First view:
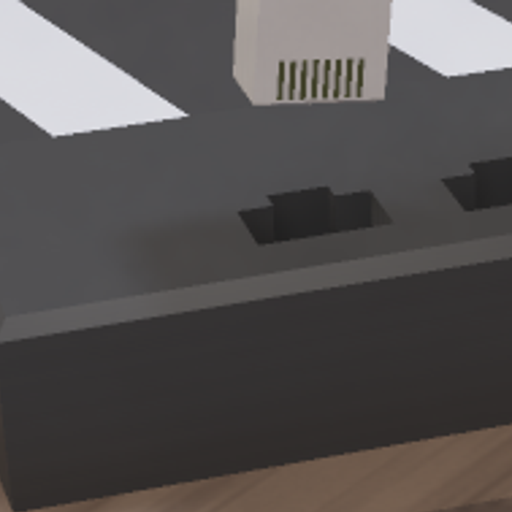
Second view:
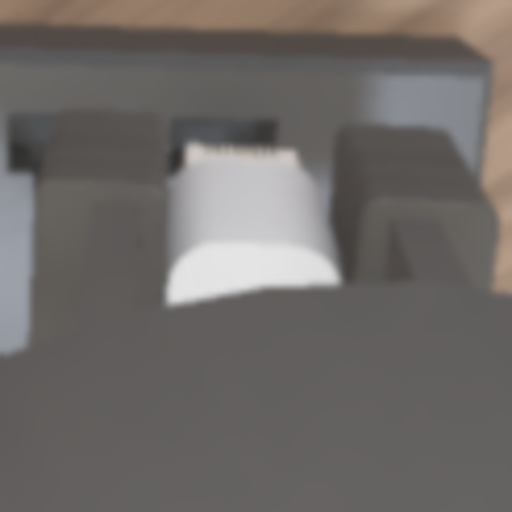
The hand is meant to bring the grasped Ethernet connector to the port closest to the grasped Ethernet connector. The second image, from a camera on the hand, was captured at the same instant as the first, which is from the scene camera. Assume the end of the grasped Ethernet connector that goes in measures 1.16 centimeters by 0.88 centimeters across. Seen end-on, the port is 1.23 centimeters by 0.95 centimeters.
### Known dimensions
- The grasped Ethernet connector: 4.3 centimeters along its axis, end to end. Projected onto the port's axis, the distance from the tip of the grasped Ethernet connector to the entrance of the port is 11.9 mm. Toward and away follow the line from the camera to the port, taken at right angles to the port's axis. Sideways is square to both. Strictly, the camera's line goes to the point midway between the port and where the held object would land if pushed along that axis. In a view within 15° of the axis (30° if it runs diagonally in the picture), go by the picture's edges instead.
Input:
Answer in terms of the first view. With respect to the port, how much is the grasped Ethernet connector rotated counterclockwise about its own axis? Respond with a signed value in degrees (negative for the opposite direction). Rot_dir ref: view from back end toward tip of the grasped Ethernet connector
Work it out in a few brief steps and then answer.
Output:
Across its tip, its midline runs from [242, 92] to [372, 87]
Matched to the port, that would run from [242, 92] to [372, 87]
So it's rolled about 0°
Answer: 0

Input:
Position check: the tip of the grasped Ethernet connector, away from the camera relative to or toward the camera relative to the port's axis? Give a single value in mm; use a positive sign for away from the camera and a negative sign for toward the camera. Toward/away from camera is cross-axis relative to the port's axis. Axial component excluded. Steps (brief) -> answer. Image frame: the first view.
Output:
The first view: tip at [308, 89], port at [315, 217]
The second view: tip at [238, 177], port at [223, 149]
Let g be the gap along the axis, d the offset away from the first view's camera, and s the offset to the right in the first view
s ≈ -0.1 mm
In the first view it looks 10.8 mm out along the axis: 0.9 g + 0.43 d = 10.8
In the second view it looks 0.0 mm across the axis (right is positive): -0.73 d - 0.69 s = 0.0
Solving: g = 12.0 mm, d = 0.1 mm
Answer: 0.1

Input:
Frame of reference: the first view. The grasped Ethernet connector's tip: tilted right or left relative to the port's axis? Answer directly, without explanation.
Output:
left
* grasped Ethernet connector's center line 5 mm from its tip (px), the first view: [311, 34]
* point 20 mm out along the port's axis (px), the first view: [304, 0]
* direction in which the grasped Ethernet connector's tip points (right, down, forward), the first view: [-0.08, 0.85, 0.52]
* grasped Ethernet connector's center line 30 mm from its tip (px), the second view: [248, 258]
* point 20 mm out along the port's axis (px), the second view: [249, 196]
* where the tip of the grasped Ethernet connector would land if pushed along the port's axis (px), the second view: [223, 150]
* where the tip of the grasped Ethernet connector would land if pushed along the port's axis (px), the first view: [314, 217]
